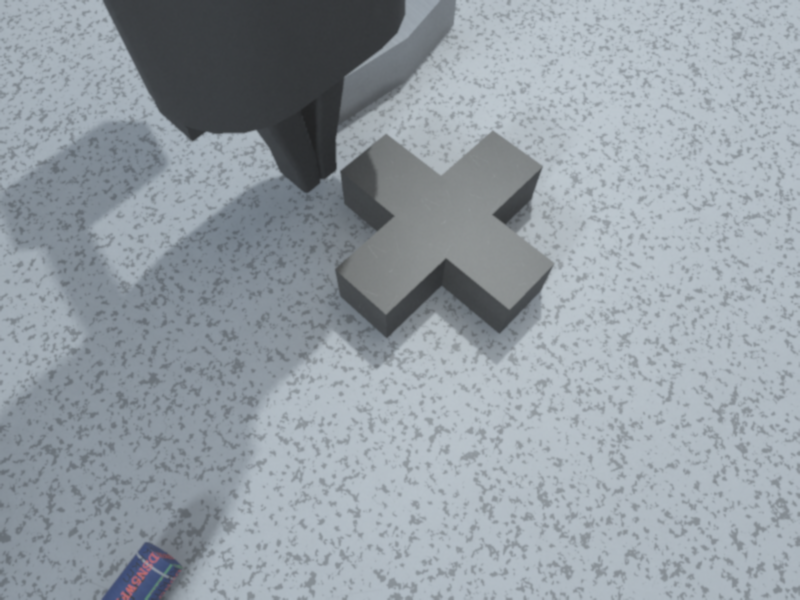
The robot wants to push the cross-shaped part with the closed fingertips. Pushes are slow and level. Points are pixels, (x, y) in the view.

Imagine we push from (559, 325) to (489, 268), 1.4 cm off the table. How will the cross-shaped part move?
It slides along with almost no turn.
